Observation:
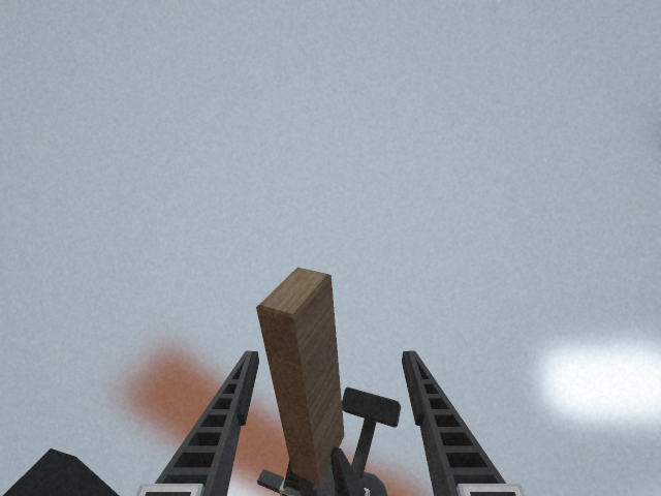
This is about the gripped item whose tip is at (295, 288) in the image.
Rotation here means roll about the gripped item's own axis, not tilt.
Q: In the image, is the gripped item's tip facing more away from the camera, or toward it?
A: Toward
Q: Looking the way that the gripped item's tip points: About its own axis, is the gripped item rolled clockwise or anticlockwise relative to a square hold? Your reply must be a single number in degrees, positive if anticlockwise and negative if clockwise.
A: 5
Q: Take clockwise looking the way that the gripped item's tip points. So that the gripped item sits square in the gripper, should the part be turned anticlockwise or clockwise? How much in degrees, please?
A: Clockwise, 5°
